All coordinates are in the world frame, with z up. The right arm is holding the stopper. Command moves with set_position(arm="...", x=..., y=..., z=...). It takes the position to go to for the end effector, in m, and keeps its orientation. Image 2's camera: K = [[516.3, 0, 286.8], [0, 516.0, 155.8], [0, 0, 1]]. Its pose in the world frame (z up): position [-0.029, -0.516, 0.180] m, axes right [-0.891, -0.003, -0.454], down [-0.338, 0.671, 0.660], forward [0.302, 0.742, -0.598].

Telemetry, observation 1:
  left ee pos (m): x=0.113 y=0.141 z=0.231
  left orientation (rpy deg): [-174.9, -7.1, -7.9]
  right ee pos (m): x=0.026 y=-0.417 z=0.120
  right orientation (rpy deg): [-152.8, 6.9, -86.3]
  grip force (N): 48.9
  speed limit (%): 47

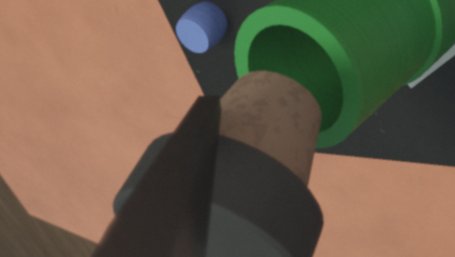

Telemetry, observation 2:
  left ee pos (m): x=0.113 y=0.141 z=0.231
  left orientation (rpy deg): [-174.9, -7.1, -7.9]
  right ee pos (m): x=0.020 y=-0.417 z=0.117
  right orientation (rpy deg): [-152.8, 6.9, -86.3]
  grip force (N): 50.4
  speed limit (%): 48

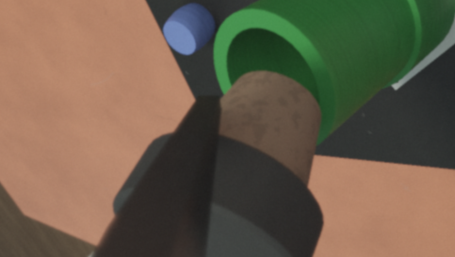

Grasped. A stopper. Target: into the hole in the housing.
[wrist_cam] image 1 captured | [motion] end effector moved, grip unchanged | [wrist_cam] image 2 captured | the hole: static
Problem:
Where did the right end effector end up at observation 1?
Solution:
x=0.026 y=-0.417 z=0.120

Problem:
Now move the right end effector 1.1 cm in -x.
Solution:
set_position(arm="right", x=0.009, y=-0.417, z=0.117)
